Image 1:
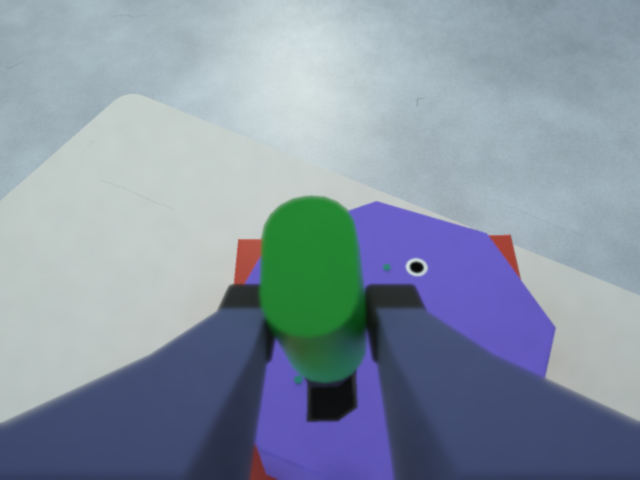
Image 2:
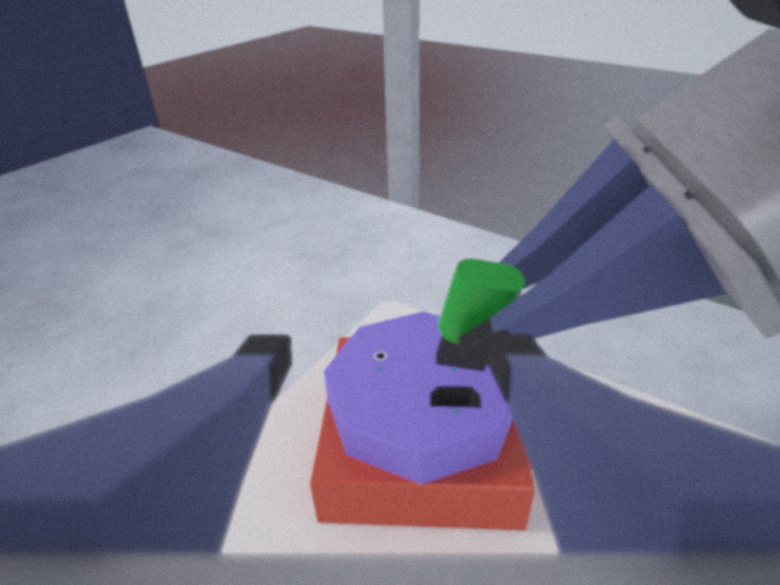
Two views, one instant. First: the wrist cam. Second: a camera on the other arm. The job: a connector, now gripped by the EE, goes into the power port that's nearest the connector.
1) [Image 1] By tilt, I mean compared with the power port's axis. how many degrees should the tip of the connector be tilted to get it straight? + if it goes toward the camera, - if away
+11°

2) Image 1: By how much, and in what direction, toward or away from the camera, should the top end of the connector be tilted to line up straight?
11° away from the camera

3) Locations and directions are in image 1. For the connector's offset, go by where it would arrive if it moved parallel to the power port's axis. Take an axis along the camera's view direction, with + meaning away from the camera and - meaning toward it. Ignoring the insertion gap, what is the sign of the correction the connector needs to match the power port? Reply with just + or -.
+

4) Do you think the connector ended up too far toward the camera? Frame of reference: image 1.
Yes

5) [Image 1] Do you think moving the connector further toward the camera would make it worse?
Yes

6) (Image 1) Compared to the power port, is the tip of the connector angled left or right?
Right.
